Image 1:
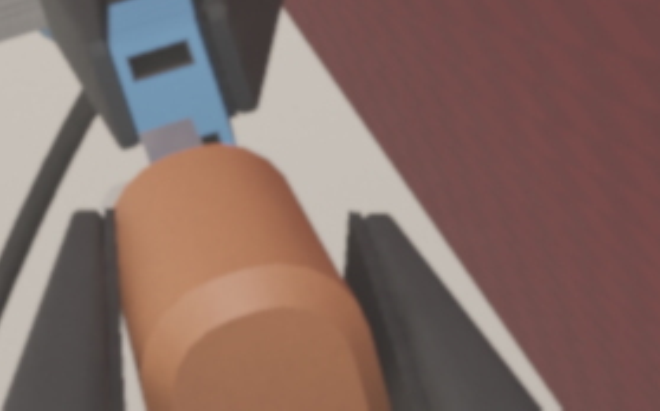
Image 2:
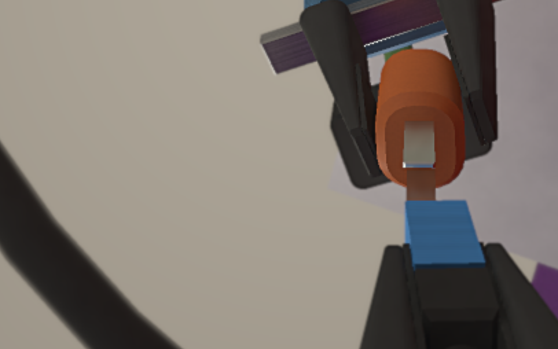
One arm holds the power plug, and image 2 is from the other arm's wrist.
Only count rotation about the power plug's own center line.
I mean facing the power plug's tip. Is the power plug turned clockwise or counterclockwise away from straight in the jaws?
clockwise
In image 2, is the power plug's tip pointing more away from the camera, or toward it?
toward
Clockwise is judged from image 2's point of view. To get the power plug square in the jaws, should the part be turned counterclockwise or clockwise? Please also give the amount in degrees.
counterclockwise, 16.3°
